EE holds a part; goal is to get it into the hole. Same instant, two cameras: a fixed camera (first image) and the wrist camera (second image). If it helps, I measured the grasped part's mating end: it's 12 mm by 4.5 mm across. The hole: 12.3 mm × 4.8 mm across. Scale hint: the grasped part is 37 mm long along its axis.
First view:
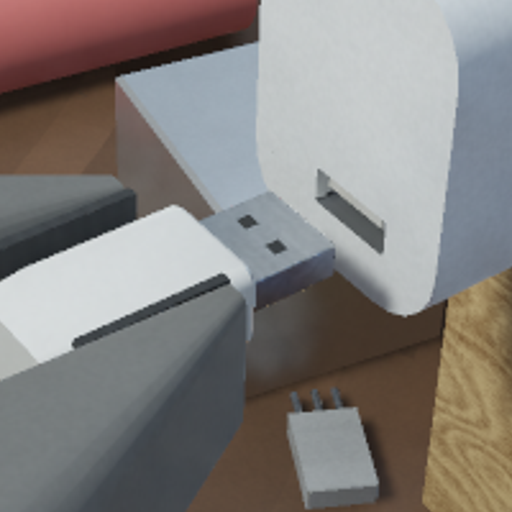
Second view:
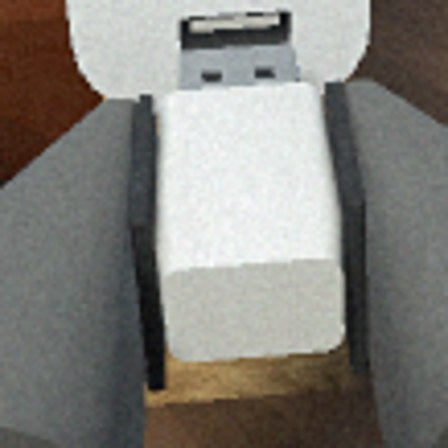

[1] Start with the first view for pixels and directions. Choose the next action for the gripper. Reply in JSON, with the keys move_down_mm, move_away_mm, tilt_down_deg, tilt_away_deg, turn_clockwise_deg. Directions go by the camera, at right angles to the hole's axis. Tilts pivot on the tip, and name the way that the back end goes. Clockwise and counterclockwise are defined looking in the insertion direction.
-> {"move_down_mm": 0.1, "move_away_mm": 0.0, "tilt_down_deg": 0, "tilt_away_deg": 0, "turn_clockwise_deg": 0}
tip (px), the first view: (302, 232)
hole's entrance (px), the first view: (349, 211)
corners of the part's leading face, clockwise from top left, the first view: (271, 188), (337, 244), (334, 276), (269, 220)
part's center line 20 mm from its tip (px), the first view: (152, 298)
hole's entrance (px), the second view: (235, 33)
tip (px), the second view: (237, 64)
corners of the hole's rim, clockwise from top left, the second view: (177, 18), (291, 10), (292, 48), (181, 56)
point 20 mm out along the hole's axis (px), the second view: (242, 137)
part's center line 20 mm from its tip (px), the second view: (245, 178)
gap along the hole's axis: 6.7 mm
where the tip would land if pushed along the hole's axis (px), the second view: (235, 33)
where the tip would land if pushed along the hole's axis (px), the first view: (349, 211)
